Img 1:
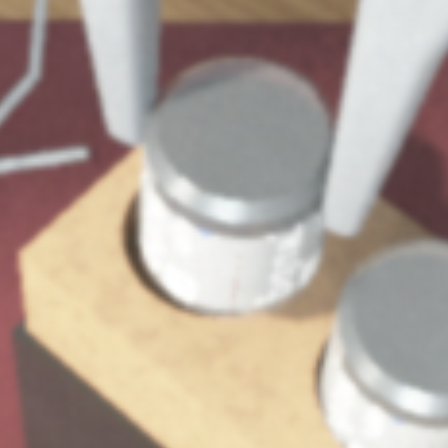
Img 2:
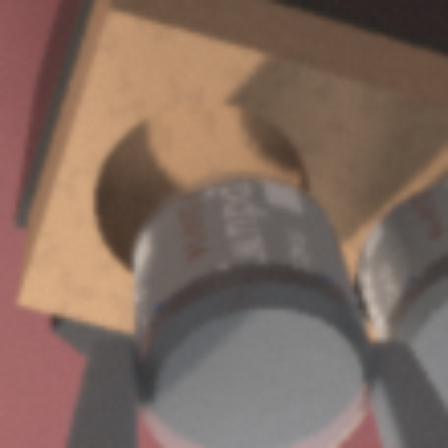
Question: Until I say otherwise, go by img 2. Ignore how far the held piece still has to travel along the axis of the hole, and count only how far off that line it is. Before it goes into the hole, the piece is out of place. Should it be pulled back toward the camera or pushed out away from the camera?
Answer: Pulled back
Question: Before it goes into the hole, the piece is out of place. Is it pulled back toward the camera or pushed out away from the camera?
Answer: Pushed out
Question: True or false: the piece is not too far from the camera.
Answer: False
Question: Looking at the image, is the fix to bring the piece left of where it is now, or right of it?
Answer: The fix is to bring it left.
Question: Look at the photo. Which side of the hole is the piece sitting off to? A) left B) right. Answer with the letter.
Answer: B
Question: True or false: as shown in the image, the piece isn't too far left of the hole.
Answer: True
